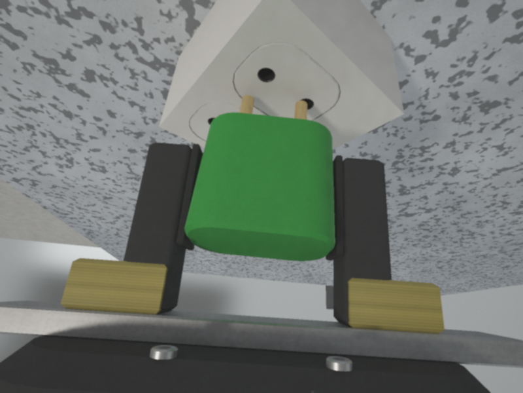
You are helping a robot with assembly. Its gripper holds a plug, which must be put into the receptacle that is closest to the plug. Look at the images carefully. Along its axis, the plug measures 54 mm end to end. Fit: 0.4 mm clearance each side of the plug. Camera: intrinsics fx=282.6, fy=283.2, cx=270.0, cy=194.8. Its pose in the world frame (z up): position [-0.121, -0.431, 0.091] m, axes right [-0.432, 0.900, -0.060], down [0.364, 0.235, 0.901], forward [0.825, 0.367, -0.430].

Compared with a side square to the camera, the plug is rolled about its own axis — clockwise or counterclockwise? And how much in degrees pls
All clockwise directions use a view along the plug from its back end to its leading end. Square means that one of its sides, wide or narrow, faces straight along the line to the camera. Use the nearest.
1° counterclockwise

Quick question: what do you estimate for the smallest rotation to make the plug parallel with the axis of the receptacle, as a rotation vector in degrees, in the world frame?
[-3, 2, 0]

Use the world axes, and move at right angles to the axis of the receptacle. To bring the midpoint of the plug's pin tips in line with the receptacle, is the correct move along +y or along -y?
+y

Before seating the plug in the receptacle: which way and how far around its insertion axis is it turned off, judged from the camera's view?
counterclockwise 38°

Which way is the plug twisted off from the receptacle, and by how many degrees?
Counterclockwise, 38°

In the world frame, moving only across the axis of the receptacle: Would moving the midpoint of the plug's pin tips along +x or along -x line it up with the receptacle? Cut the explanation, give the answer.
-x

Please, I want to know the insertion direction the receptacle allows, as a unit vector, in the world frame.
[0.00, 0.00, -1.00]

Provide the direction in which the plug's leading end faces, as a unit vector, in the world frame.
[0.04, 0.05, -1.00]

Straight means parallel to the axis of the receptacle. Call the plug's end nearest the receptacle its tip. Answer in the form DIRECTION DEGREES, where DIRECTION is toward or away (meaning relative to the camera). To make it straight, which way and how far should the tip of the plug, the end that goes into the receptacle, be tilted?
toward 3

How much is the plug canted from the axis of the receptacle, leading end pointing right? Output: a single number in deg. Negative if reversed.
1

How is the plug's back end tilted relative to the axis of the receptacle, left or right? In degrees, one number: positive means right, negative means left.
-1

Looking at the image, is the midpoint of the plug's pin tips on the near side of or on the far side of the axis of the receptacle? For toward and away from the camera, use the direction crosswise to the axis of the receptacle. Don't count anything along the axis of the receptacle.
Far side

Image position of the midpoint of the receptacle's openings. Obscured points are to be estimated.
(287, 90)

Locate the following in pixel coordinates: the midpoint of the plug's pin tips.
(274, 101)

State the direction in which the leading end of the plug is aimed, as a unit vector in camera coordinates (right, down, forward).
[0.08, -0.87, 0.48]

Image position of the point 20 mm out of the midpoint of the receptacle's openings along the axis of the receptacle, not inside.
(284, 137)

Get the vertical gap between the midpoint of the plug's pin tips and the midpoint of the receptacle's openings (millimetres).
1.9

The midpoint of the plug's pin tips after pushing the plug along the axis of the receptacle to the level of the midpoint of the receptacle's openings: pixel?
(275, 97)

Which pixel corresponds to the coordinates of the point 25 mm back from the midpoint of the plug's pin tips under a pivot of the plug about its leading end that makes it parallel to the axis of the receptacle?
(270, 160)
